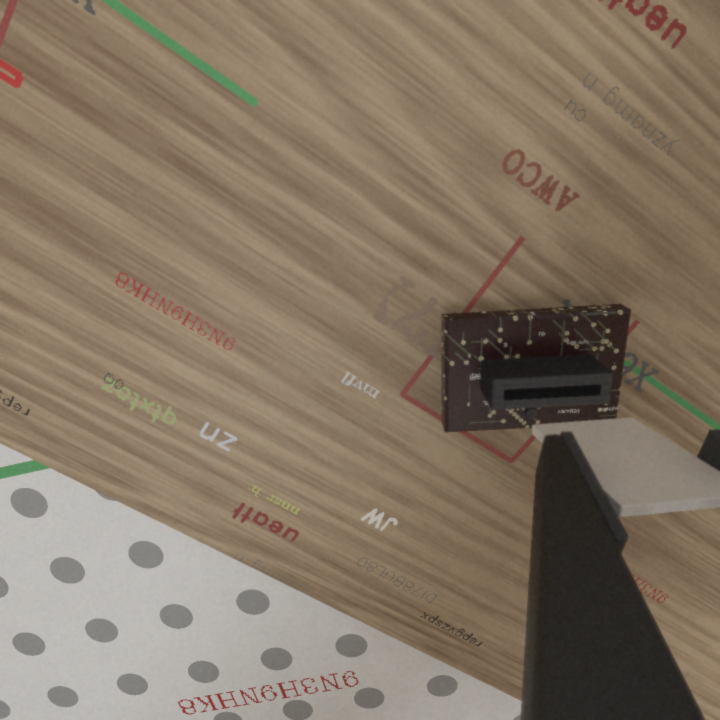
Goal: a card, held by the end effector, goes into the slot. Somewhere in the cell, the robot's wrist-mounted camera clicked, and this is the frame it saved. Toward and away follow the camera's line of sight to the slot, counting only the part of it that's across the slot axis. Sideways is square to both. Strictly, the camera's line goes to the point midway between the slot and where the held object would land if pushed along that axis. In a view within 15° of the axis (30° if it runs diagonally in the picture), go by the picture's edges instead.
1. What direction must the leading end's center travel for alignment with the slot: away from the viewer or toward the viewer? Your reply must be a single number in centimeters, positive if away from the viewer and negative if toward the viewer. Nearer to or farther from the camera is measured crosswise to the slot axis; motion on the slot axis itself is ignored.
+0.02
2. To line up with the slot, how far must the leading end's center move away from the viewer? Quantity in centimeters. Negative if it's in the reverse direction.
+0.02
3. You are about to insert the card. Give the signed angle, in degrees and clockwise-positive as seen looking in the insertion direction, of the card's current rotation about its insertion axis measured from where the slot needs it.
+2.6°
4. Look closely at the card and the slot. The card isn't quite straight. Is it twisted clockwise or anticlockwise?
clockwise
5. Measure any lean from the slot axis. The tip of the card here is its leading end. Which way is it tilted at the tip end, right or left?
left
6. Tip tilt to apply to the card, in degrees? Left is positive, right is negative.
-8.5°
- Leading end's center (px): (582, 425)
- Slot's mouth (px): (552, 392)
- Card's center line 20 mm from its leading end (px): (640, 469)
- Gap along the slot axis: 1.79 cm
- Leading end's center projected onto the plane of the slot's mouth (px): (553, 390)
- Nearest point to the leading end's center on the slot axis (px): (580, 427)
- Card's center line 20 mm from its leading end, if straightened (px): (626, 477)
